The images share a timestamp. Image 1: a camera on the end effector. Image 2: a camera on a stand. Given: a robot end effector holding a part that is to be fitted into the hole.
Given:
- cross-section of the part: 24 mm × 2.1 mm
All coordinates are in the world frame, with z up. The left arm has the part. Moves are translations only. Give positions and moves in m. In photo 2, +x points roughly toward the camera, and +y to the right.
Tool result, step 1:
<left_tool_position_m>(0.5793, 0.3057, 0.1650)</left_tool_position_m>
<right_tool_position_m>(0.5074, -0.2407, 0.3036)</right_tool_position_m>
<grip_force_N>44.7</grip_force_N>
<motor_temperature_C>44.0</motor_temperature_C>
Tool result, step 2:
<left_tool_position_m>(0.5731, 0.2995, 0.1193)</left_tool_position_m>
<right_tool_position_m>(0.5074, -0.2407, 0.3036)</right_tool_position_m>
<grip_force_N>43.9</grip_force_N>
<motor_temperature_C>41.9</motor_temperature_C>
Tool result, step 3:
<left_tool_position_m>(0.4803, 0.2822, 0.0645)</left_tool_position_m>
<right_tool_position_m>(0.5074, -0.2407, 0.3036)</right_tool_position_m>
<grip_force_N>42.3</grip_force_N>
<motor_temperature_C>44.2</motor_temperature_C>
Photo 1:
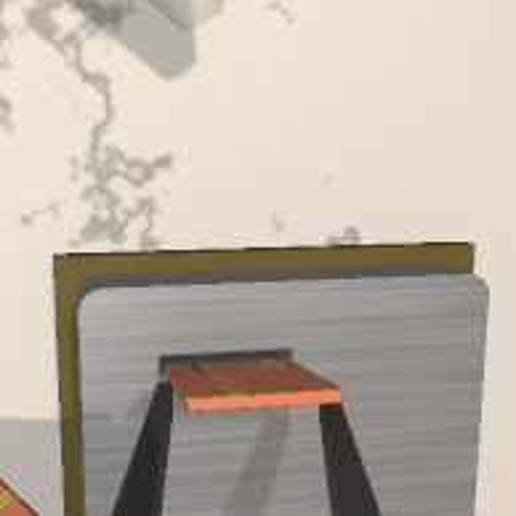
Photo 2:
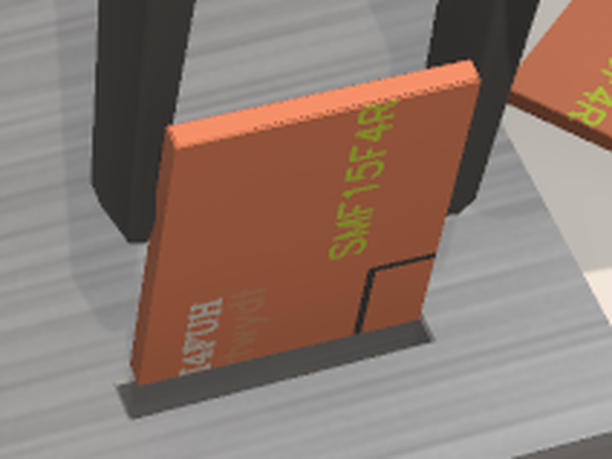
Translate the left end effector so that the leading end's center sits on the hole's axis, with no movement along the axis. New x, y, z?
(0.4808, 0.2823, 0.0645)
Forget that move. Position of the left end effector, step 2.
(0.5731, 0.2995, 0.1193)
